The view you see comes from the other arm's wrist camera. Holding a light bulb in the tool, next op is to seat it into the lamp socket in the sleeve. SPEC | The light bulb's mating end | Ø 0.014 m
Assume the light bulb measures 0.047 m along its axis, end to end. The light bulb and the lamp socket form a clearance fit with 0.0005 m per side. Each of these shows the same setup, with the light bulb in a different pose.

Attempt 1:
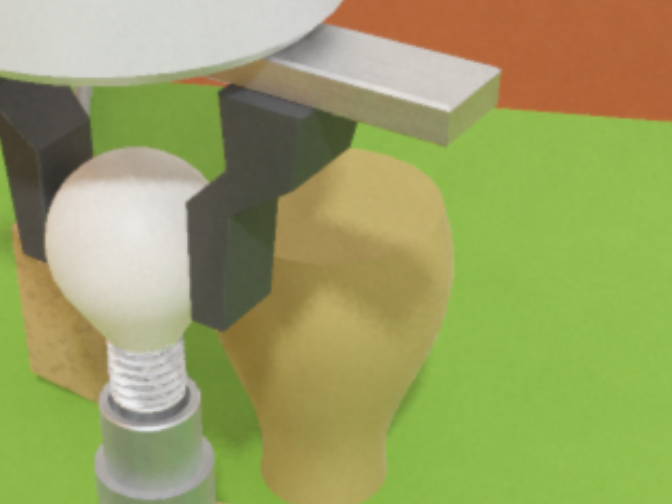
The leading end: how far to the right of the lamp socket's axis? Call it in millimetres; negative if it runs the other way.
0
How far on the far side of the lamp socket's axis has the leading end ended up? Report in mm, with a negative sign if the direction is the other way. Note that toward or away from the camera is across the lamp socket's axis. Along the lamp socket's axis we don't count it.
0
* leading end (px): [148, 390]
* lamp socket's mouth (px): [149, 396]
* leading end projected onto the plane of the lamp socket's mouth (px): [149, 396]

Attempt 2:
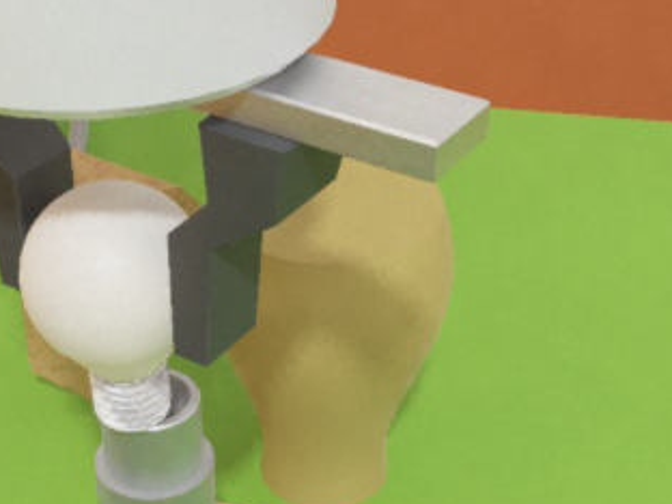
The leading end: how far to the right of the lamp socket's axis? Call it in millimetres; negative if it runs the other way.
-3
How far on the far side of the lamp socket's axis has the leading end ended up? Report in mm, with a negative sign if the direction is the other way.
-4
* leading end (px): [133, 404]
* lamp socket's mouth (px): [149, 396]
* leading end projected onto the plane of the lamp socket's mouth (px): [133, 410]

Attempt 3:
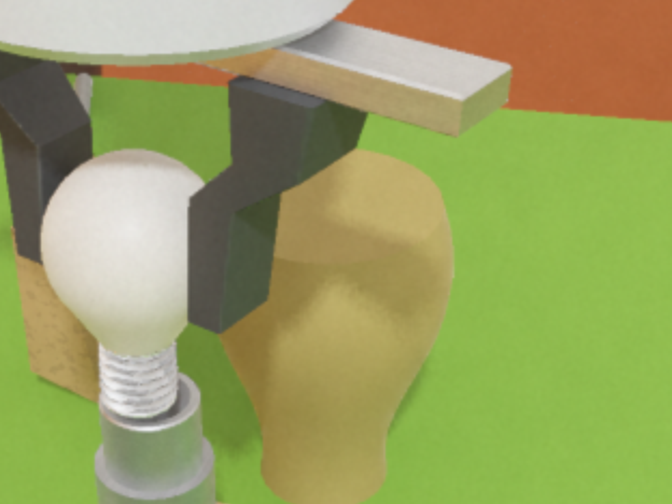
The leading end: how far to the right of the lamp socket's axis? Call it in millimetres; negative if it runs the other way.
-2
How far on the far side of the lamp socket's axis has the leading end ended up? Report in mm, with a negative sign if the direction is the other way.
-2
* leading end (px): [139, 396]
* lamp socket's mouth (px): [149, 396]
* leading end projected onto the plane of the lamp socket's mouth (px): [139, 405]

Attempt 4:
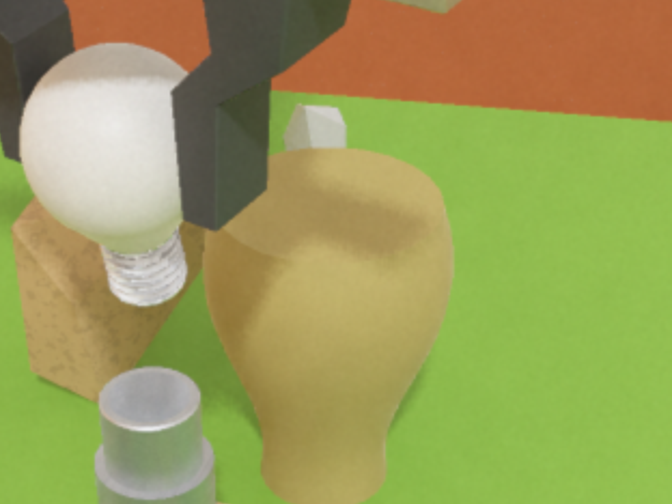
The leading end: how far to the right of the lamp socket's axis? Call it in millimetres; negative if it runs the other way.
1
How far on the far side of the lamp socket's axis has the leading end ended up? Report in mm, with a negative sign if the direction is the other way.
5
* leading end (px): [148, 277]
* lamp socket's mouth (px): [149, 396]
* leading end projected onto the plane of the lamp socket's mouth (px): [155, 379]

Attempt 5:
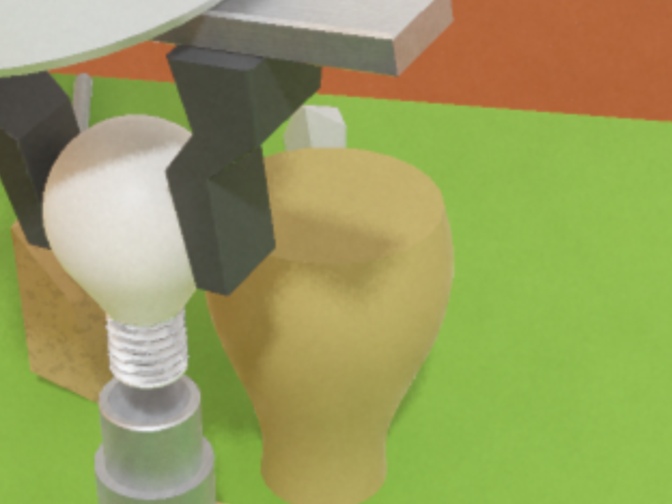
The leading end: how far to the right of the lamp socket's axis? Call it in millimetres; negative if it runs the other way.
0
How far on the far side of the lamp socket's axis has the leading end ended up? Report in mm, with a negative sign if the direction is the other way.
-2
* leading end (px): [149, 366]
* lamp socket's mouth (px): [149, 396]
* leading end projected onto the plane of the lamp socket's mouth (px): [152, 401]

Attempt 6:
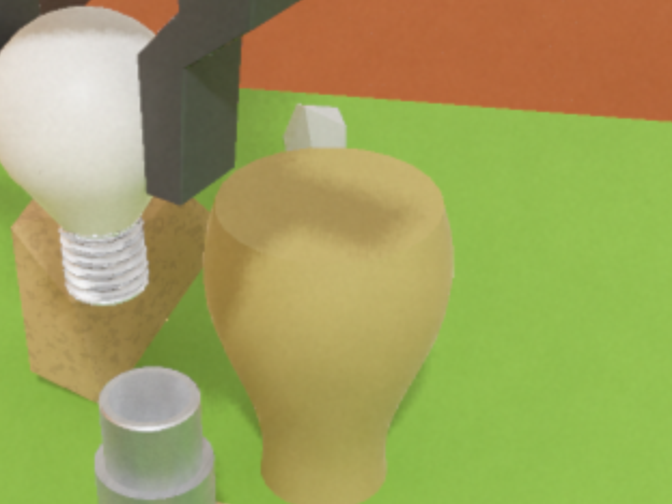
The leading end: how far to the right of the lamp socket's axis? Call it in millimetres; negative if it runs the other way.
-6
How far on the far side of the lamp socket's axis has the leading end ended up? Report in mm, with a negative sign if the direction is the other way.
-5
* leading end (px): [107, 283]
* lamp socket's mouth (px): [149, 396]
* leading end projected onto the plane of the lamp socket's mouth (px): [120, 417]

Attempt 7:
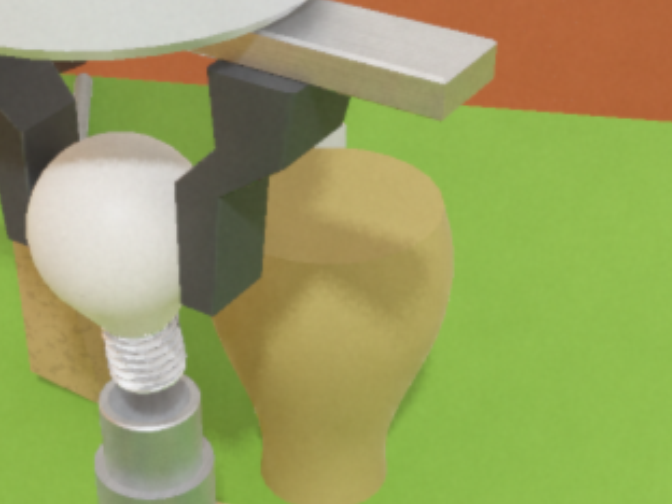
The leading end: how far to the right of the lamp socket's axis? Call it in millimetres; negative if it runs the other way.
0
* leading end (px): [148, 368]
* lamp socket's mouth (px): [149, 396]
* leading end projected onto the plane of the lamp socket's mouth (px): [150, 396]

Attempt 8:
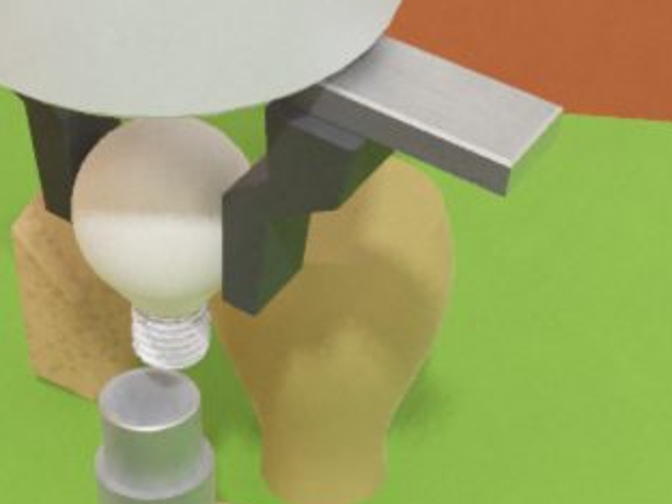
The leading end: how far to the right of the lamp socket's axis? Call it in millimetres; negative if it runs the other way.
5
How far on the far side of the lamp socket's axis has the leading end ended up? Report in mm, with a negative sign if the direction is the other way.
3
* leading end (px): [171, 343]
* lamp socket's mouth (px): [149, 396]
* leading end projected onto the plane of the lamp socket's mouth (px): [174, 384]
